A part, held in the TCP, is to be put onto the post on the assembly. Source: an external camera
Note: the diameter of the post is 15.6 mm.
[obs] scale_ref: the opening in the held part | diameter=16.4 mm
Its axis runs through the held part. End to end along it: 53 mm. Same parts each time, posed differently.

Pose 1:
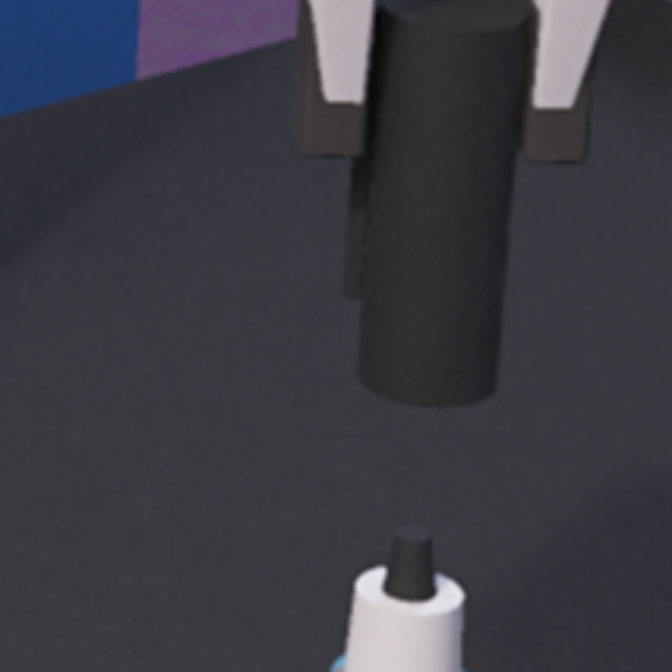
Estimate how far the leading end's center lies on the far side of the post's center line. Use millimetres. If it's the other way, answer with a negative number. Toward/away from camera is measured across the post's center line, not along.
-0.3
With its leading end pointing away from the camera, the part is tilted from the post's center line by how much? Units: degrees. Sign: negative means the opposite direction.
0
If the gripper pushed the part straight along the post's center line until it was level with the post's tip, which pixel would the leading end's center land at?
(414, 534)

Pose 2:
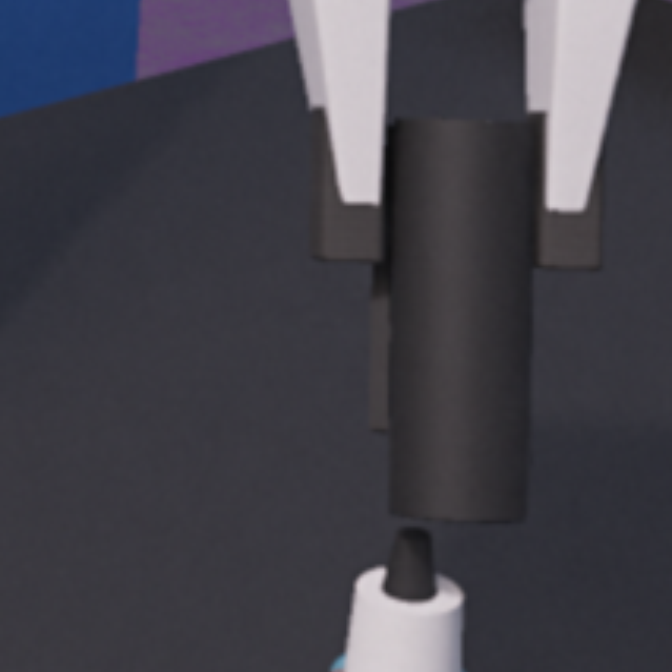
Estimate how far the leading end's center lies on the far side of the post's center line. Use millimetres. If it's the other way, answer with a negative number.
-5.4
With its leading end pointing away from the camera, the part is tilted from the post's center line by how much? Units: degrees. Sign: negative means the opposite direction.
-20
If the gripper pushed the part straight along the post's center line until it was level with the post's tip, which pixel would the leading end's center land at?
(455, 556)
